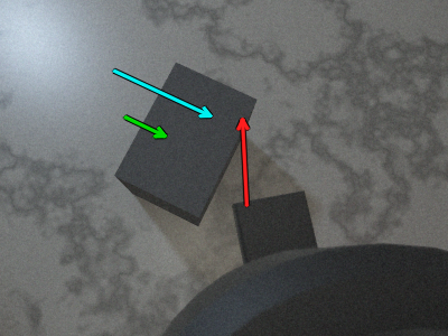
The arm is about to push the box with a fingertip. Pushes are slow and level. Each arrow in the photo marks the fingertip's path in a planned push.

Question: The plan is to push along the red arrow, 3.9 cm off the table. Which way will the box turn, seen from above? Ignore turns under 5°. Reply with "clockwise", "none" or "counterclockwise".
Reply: counterclockwise
